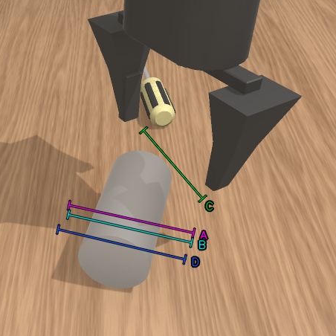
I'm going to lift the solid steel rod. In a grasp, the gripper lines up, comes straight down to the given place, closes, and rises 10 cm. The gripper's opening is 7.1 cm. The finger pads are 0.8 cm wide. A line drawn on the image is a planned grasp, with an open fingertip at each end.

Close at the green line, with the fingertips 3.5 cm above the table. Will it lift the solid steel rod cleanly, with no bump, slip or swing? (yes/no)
no
